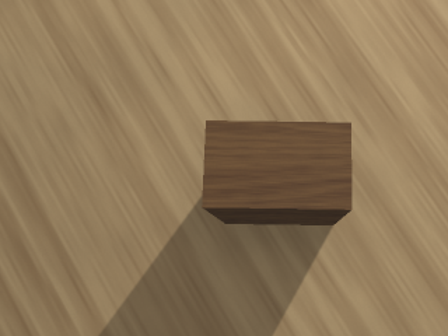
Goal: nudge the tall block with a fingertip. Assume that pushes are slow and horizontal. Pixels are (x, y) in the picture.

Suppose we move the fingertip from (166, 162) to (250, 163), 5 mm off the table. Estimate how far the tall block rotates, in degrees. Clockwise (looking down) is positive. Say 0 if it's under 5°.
18
